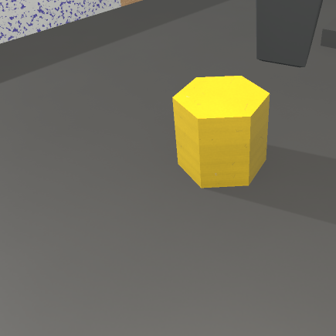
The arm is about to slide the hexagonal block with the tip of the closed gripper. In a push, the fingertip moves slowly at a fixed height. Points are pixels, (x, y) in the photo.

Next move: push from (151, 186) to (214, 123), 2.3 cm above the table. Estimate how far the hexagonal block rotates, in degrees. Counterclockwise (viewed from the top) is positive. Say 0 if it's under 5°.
0
